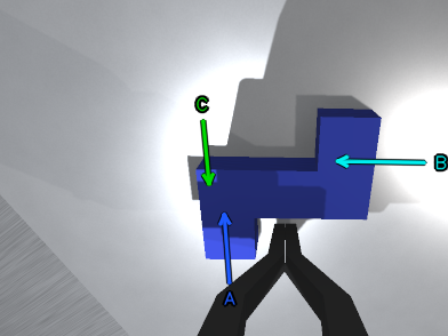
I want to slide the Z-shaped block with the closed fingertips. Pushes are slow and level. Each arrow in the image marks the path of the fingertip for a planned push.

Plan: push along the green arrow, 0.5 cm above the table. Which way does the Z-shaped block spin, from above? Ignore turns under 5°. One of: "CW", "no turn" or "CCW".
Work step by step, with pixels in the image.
The push goes from (203, 121) to (209, 183).
In the image, it goes mostly down.
The center of mass is at (284, 187).
The push's line passes left of the center of mass.
Pushing down, left of the center of mass, turns it counterclockwise.
Answer: CCW
